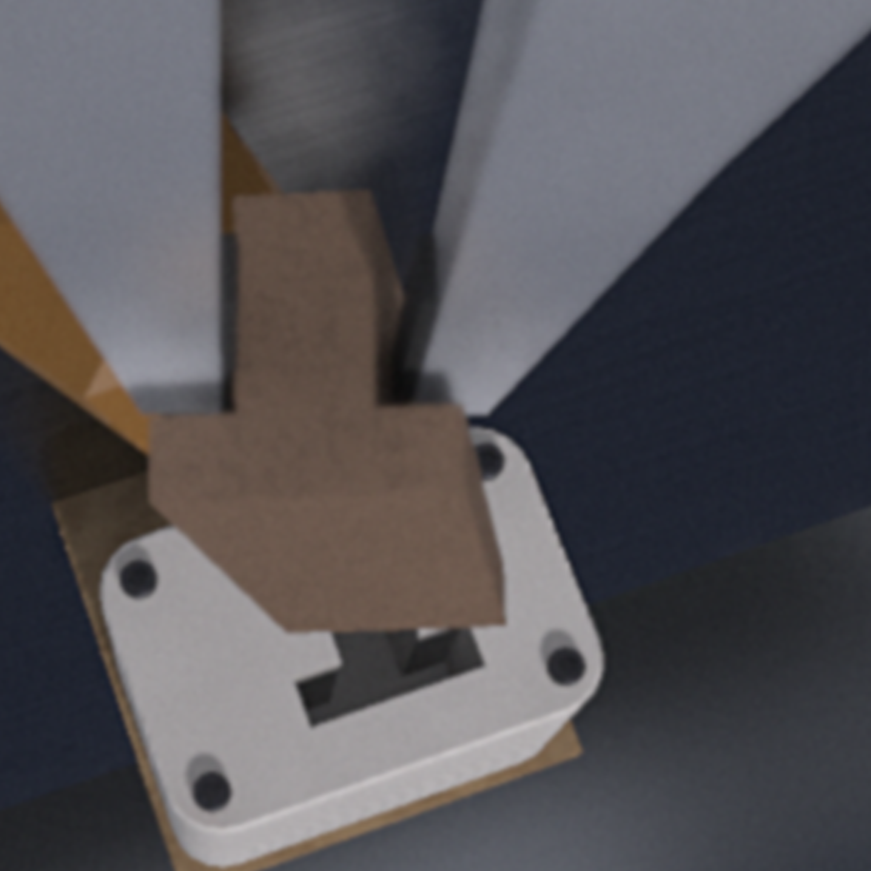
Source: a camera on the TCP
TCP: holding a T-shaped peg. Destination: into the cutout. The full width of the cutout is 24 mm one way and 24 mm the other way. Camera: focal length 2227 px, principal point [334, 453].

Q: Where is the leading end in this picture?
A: [393, 521]
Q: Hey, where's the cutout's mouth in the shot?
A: [366, 610]
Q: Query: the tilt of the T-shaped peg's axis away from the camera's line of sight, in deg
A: 12
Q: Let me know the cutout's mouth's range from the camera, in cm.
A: 28.9 cm
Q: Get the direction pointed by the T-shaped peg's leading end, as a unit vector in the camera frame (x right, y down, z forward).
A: [0.11, 0.21, 0.97]
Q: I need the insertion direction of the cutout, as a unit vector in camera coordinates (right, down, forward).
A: [-0.05, 0.27, 0.96]
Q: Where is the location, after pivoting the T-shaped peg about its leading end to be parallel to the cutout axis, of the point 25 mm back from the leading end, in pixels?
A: [411, 459]
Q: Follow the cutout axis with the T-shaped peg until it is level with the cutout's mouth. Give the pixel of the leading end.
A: [366, 610]
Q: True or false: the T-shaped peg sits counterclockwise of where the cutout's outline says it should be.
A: False.
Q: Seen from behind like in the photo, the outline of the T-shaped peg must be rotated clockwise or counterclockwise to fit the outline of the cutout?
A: counterclockwise
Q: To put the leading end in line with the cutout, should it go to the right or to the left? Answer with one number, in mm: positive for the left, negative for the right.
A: 0
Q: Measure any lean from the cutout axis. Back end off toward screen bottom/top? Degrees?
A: Toward screen bottom, 4°
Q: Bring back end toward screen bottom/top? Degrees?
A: Toward screen top, 4°
